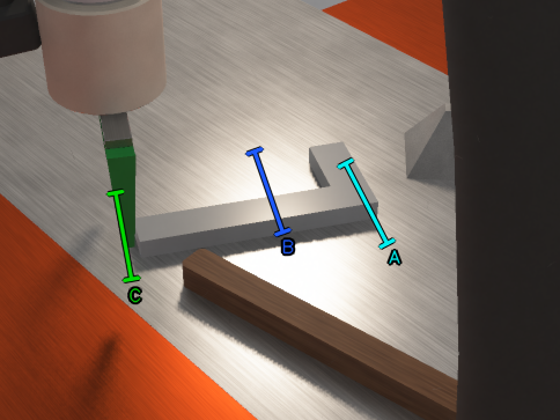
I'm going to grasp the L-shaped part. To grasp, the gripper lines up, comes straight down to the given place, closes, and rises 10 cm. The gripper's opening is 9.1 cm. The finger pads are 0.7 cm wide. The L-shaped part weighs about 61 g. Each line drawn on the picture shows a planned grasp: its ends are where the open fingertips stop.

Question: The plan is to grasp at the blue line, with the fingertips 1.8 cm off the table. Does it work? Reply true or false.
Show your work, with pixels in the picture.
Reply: Open fingertips: [254, 151] and [282, 232]
Way in: clear.
Between the pads: nothing. They close 0.5 cm short of it.
Answer: false
